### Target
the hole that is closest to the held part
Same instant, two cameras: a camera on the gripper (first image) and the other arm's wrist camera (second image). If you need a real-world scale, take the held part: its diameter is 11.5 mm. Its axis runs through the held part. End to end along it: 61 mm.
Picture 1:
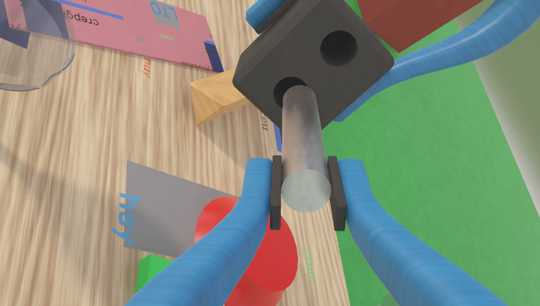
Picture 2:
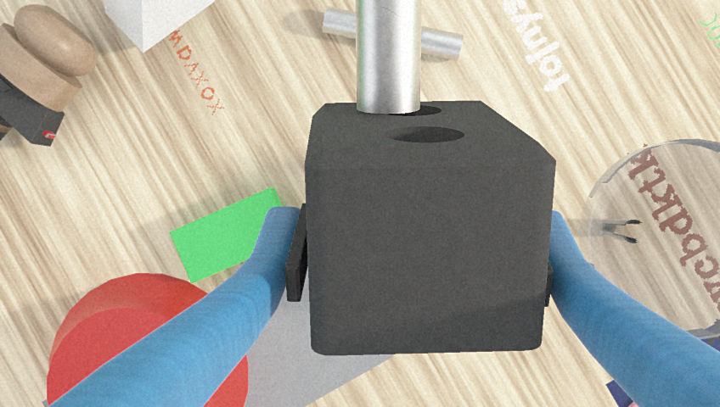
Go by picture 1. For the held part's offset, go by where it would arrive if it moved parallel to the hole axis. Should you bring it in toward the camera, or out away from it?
In toward the camera

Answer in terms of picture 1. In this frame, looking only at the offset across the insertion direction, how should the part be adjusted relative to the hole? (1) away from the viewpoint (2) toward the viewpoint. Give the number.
2
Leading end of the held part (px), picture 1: [299, 101]
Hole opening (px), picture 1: [291, 94]
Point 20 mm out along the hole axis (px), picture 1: [291, 115]
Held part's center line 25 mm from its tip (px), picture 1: [301, 130]
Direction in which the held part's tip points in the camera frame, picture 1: [0.04, -0.43, 0.90]
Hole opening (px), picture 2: [408, 110]
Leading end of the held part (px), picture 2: [388, 108]
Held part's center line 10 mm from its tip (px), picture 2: [388, 52]
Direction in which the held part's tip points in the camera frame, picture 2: [0.01, 0.96, 0.30]
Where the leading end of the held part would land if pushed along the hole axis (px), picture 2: [388, 110]
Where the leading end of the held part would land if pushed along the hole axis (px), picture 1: [299, 100]
